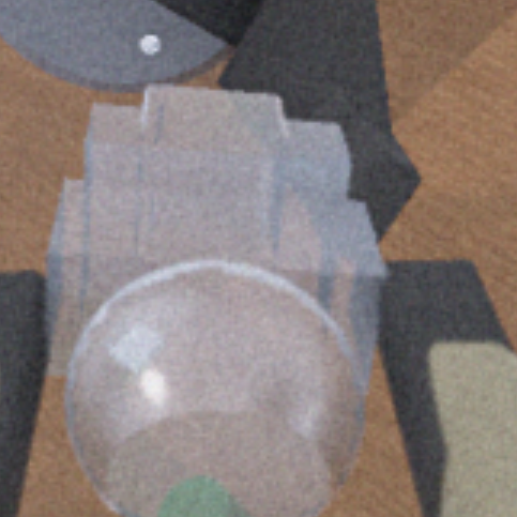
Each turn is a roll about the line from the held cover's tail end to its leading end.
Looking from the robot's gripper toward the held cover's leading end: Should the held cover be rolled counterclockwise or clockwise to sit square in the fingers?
Counterclockwise

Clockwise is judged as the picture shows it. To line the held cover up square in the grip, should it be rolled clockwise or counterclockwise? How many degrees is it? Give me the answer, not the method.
Counterclockwise, 6 deg

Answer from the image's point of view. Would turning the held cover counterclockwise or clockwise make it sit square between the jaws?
Counterclockwise

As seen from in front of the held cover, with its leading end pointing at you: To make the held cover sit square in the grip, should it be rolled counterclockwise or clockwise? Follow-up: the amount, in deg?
Clockwise, 6 deg
